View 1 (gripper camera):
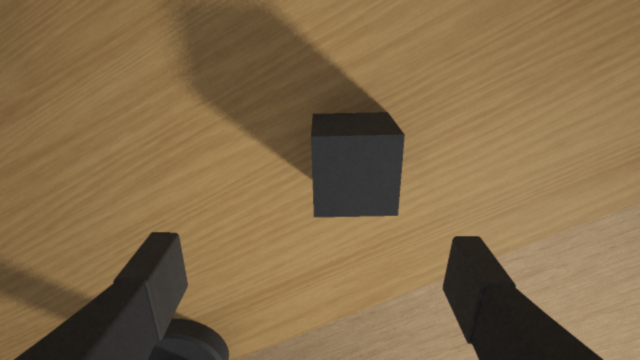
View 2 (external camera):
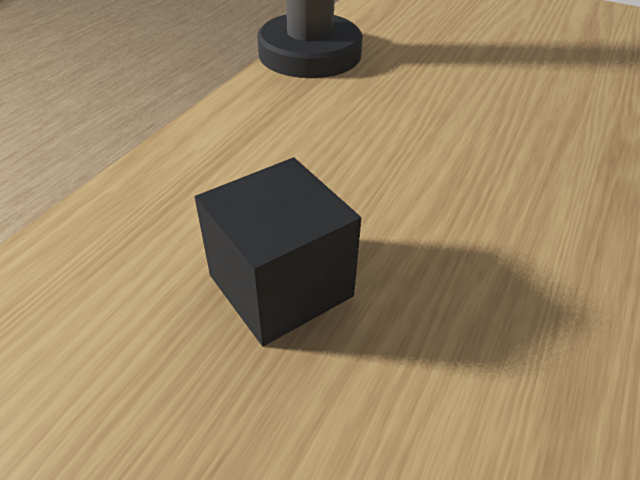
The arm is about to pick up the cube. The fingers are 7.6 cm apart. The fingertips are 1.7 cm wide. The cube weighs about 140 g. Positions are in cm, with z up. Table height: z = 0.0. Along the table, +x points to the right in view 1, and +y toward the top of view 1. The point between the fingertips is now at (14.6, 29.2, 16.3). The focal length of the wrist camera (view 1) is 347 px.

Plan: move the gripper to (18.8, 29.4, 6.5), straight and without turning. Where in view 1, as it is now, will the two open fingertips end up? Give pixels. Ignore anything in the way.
(325, 143) and (464, 145)

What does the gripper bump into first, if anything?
Nothing
